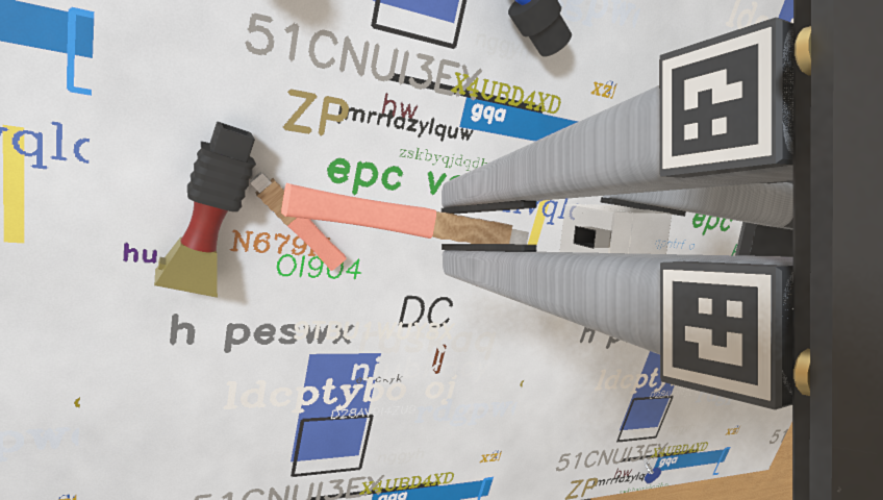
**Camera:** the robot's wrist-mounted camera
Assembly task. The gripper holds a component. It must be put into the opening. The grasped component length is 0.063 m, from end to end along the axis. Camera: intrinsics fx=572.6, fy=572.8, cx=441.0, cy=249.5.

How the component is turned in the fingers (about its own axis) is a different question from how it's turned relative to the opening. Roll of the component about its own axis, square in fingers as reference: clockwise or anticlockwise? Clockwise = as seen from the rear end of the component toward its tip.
Clockwise
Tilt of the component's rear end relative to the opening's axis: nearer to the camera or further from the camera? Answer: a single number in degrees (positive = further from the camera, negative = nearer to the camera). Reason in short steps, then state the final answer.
If it were straight, the component would be seen about 52° from end-on
It's seen about 60° from end-on
Its rear end leans 60 - 52 = 8° further from the camera, so its tip points nearer to the camera
Answer: 8
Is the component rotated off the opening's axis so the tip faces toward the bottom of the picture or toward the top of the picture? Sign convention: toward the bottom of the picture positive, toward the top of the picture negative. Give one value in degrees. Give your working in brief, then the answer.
Tip at (520, 238)
50 mm back along its center line: (341, 208)
If it were straight, that would be at (347, 240)
The difference has a component of 32.2 px toward the top of the picture
At about 4.26 px/mm, that's 32.2 / 4.26 = 7.6 mm
Its rear end leans asin(7.6 / 50) = 9° that way, so its tip points toward the bottom of the picture
Answer: 9
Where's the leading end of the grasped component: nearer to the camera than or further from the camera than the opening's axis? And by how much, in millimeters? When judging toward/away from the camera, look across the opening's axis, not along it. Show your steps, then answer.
Tip at (520, 238), opening at (584, 237)
Gap along the axis ≈ 21.1 mm
Pushed straight in, it lands at (578, 237)
Its miss has a component of 5.7 px further from the camera
Scale that way ≈ 2.45 px/mm
Offset = 5.7 / 2.45 = 2.3 mm
Answer: 2.3 mm further
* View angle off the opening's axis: 46°
